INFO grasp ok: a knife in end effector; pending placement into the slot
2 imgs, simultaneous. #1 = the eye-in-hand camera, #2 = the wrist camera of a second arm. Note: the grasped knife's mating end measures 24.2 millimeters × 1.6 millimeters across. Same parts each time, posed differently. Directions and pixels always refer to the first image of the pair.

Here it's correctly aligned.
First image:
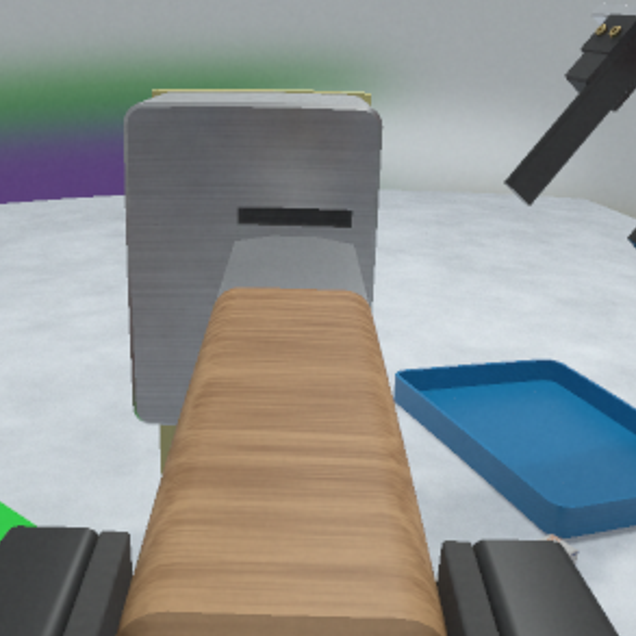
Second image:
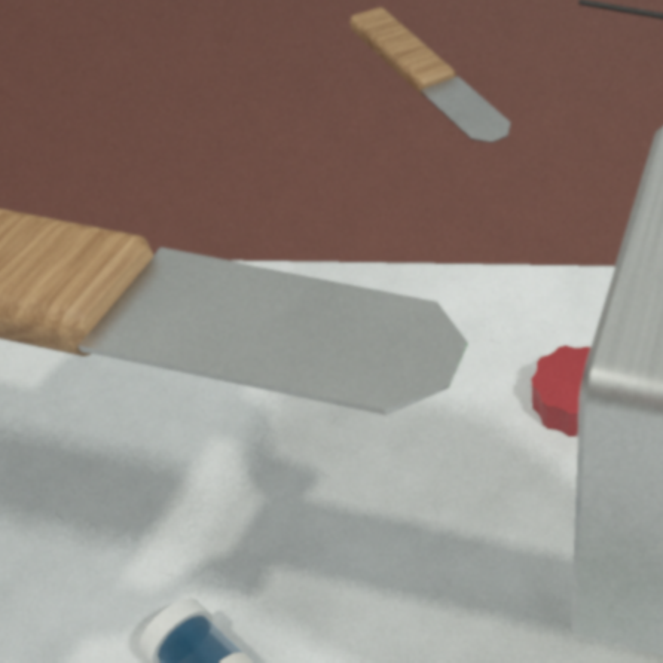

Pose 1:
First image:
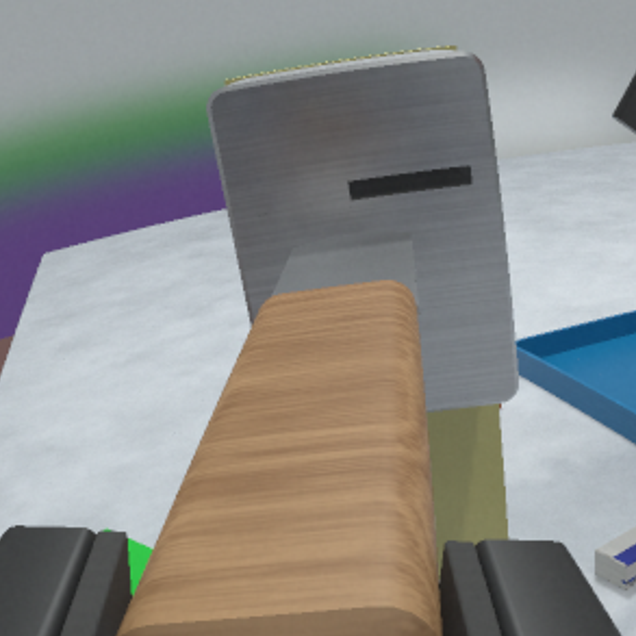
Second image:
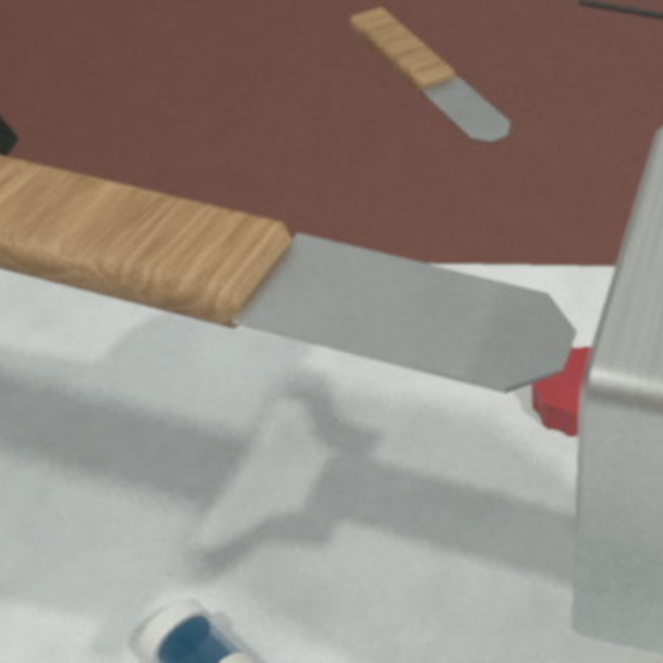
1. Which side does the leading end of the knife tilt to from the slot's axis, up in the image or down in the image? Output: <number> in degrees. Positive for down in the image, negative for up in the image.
0

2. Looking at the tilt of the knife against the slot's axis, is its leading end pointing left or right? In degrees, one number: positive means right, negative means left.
3

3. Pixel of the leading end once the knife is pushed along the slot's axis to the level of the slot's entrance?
(352, 227)

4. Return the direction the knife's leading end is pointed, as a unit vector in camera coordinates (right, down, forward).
[0.10, -0.52, 0.85]

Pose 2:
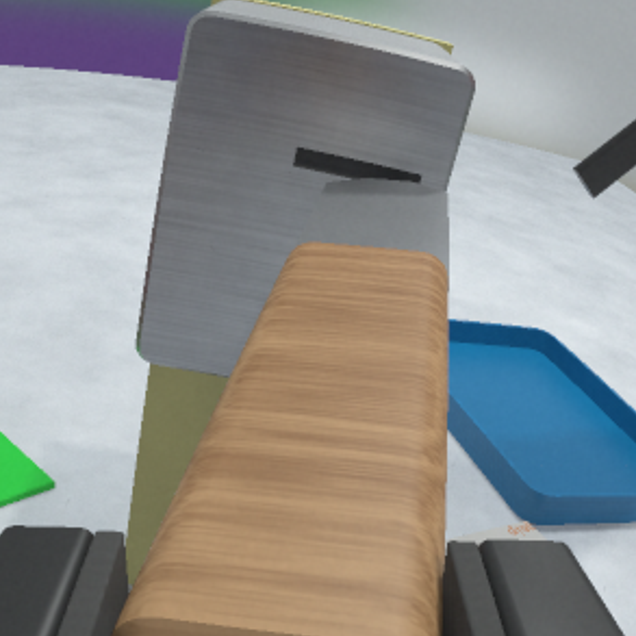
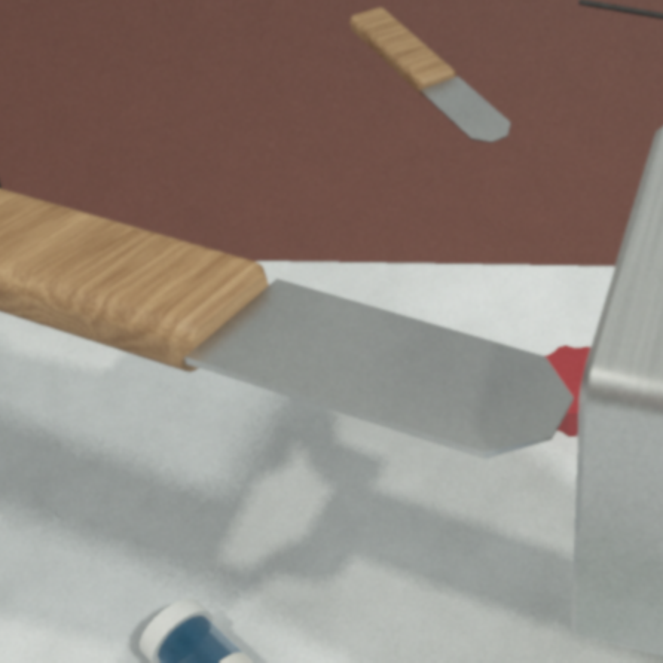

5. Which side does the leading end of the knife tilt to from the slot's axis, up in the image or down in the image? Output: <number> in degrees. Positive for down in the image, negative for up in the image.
0

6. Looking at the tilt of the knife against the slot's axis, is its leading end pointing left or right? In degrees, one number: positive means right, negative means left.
7

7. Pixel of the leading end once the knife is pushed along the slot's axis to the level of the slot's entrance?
(387, 175)

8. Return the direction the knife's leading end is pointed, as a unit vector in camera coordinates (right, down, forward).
[0.15, -0.59, 0.79]

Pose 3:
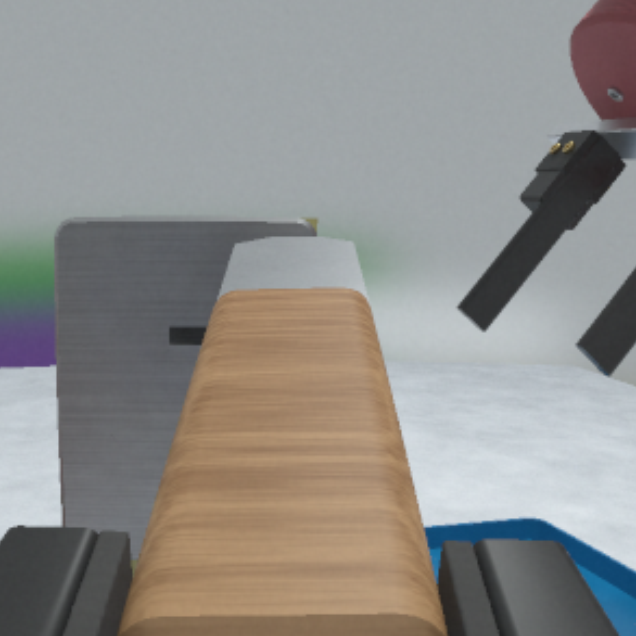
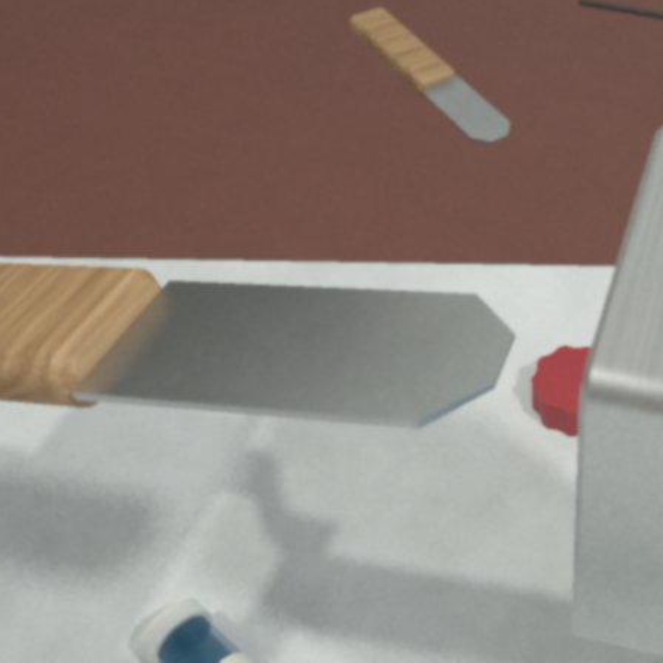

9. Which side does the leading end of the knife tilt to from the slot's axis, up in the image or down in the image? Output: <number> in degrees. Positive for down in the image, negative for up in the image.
-11

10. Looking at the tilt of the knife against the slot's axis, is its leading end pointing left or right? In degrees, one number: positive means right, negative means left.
0

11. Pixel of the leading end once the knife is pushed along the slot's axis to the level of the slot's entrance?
(294, 237)

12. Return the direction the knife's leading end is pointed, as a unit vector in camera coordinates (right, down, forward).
[0.01, -0.52, 0.86]

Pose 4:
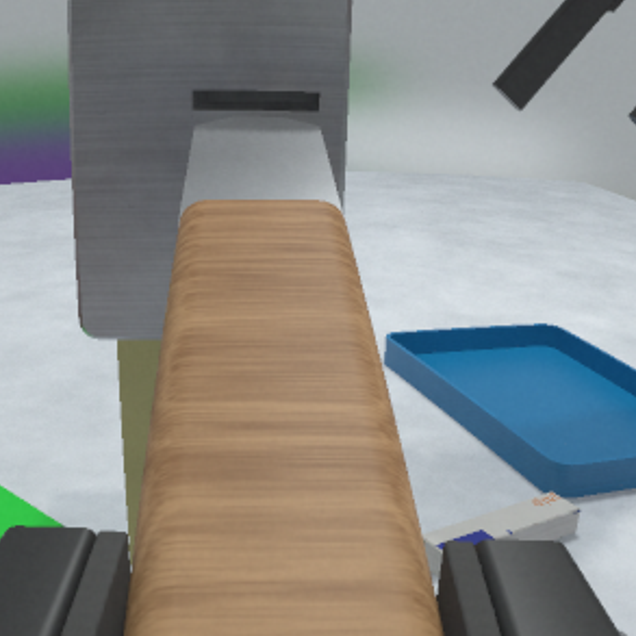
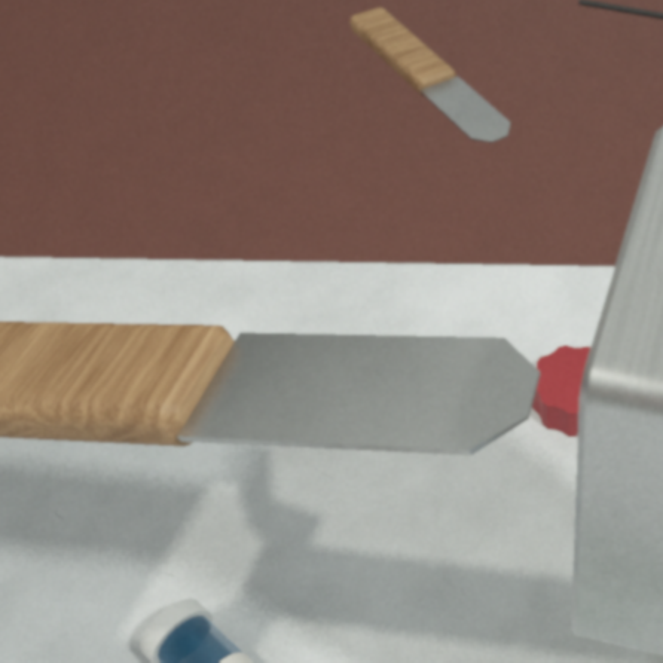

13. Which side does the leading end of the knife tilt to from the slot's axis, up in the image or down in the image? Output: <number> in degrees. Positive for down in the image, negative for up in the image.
-11

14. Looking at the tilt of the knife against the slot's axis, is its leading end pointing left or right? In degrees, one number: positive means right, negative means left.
-3

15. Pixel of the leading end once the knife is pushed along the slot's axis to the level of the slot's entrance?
(259, 114)

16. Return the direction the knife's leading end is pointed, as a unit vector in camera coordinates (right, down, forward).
[-0.04, -0.67, 0.74]
